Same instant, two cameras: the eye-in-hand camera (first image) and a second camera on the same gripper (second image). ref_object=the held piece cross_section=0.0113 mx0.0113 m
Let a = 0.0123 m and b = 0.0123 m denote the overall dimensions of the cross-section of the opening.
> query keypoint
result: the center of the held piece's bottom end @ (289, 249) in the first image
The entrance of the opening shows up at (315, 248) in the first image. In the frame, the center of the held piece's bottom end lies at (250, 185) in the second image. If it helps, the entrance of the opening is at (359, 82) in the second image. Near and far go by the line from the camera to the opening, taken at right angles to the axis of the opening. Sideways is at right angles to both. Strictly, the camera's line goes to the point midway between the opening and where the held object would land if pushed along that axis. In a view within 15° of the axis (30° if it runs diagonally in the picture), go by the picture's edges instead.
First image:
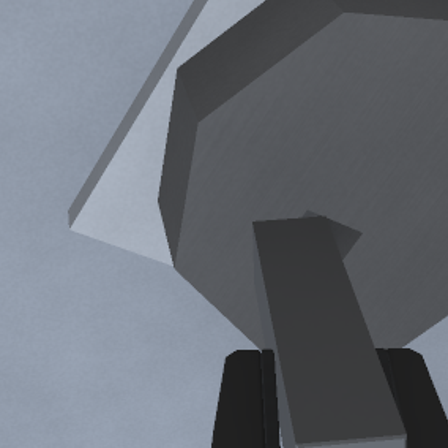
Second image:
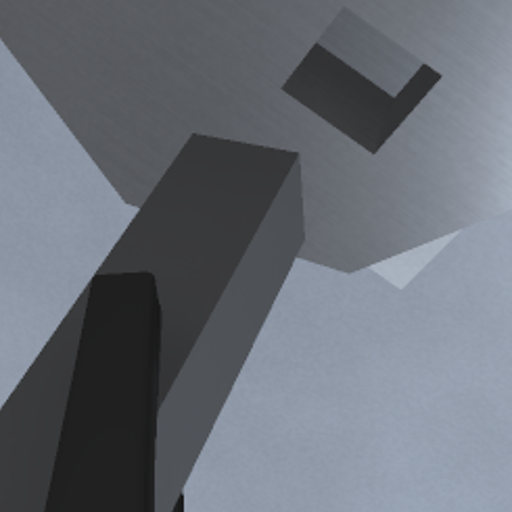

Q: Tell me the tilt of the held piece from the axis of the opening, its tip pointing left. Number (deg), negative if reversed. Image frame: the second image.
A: -2
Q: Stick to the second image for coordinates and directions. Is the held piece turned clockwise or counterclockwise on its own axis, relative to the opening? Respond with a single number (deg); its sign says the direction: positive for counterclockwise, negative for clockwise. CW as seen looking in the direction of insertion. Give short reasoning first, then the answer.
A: Across its tip, its midline runs from (199, 175) to (303, 195)
Matched to the opening, that would run from (204, 153) to (295, 217)
So it's rolled about 33° counterclockwise
Answer: 33
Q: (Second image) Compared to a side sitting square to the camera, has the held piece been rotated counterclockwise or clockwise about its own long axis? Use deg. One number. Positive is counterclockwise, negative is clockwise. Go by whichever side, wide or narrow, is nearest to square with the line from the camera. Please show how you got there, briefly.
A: Across its tip, its midline runs from (199, 175) to (303, 195)
Square to the camera, that would run from (202, 156) to (298, 213)
So it's rolled about 27° counterclockwise
Answer: 27
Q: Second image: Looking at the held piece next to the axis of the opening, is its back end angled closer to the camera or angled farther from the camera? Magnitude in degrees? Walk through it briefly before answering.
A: If it were straight, the held piece would be seen about 36° from end-on
It's seen about 46° from end-on
Its back end leans 46 - 36 = 10° farther from the camera, so its tip points closer to the camera
Answer: farther, 10 degrees
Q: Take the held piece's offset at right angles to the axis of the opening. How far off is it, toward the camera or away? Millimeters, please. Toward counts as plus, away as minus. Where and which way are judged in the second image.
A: -10.7 mm
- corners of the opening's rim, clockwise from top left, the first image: (307, 209), (362, 232), (324, 285), (268, 264)
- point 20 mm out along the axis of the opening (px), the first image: (358, 331)
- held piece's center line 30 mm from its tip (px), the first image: (327, 392)
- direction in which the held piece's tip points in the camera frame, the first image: [-0.07, -0.34, 0.94]
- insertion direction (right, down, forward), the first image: [-0.21, -0.42, 0.88]
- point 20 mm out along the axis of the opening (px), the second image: (315, 183)
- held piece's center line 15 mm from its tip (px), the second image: (189, 289)
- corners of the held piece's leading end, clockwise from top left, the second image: (193, 131), (300, 151), (305, 237), (204, 216)
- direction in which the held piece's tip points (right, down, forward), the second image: [0.36, -0.53, 0.77]
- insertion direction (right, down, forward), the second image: [0.27, -0.42, 0.87]
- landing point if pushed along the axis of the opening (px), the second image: (276, 137)
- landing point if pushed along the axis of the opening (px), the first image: (272, 212)
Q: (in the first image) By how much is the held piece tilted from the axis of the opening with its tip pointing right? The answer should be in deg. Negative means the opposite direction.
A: 6
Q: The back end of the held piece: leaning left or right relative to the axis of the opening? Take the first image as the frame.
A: left
